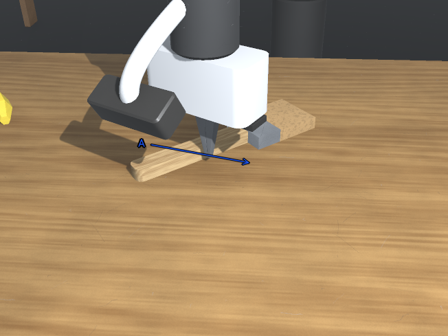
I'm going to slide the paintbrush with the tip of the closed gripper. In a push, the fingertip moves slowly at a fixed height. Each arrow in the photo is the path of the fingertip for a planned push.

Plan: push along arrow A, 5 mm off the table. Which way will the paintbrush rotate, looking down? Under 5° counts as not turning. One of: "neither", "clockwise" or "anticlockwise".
anticlockwise
